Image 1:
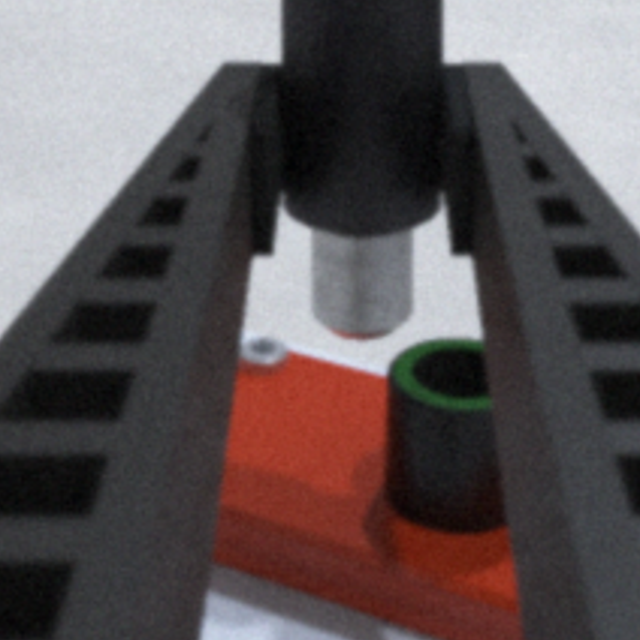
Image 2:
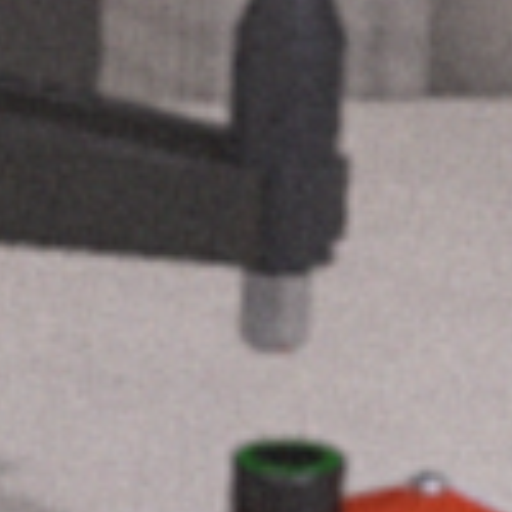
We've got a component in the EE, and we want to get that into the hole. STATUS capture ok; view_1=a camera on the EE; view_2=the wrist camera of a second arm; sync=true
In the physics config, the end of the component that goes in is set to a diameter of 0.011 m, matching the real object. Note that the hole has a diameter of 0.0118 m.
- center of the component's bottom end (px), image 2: (273, 347)
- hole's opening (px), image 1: (461, 372)
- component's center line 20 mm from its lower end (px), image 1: (362, 148)
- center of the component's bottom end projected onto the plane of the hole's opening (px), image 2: (270, 420)
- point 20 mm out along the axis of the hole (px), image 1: (467, 212)
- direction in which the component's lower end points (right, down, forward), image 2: [-0.07, 0.97, 0.23]
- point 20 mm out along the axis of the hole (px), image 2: (293, 324)
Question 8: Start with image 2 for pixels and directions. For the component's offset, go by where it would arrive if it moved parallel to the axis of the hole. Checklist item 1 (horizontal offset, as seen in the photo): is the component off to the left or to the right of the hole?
Left
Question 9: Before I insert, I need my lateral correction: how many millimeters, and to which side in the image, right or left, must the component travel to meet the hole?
3 mm, right
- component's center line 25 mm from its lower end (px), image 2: (281, 186)
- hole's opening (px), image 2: (288, 455)
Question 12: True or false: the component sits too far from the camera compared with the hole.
True
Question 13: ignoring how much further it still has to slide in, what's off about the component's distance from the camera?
it's too far
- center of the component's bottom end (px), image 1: (362, 322)
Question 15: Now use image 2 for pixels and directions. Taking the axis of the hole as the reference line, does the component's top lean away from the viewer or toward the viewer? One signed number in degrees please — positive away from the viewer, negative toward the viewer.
1
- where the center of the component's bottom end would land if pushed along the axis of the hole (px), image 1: (359, 421)
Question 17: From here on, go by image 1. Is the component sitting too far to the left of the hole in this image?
Yes
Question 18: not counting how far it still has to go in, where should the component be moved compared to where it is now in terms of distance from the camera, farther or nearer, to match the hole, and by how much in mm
farther, 11 mm
